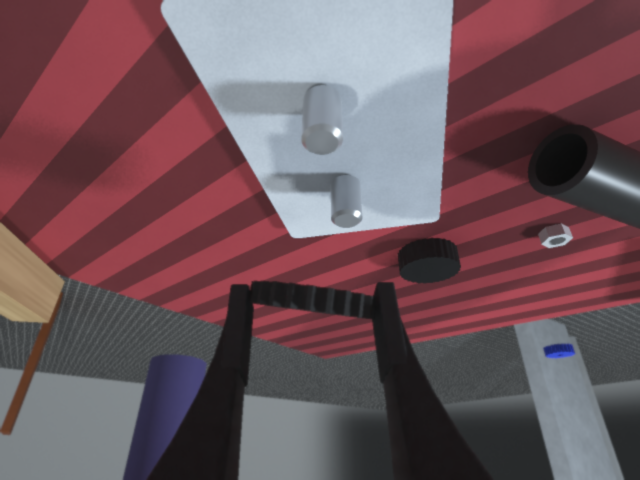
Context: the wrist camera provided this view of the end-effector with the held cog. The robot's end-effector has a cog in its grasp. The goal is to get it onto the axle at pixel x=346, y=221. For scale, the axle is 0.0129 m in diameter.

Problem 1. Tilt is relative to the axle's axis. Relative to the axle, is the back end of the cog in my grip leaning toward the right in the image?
No
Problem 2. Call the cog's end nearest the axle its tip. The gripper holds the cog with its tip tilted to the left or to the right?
The tip is tilted to the right.
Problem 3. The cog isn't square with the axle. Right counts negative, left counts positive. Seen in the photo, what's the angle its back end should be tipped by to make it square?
-7°
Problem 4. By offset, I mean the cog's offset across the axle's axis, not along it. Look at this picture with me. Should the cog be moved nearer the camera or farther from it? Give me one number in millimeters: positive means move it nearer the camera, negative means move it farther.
-11 mm
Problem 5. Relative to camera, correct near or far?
Far
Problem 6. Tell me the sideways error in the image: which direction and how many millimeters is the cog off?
Left, 12 mm
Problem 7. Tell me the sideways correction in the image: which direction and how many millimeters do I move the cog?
Right, 12 mm
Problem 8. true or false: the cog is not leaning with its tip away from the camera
true
